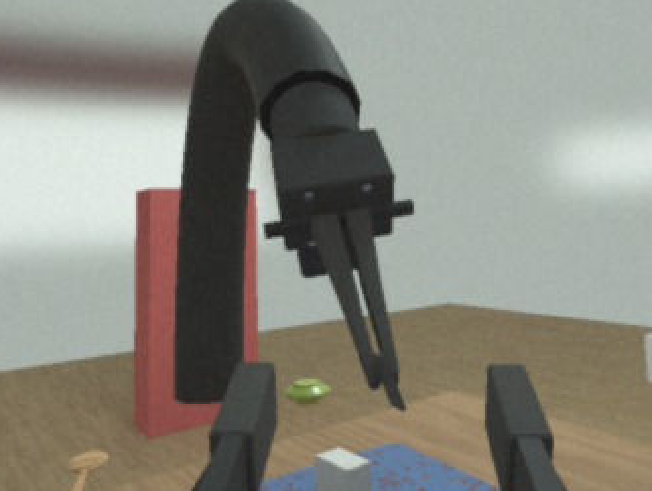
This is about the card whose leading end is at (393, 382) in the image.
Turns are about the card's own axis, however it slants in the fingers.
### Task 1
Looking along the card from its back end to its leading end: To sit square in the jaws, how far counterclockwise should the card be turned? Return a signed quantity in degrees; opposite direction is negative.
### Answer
+11
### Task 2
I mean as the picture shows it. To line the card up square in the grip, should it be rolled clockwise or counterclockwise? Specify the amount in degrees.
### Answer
Clockwise, 11 deg
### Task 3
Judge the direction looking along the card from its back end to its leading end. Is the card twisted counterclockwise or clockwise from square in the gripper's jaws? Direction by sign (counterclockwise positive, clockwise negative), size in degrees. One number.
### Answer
-11
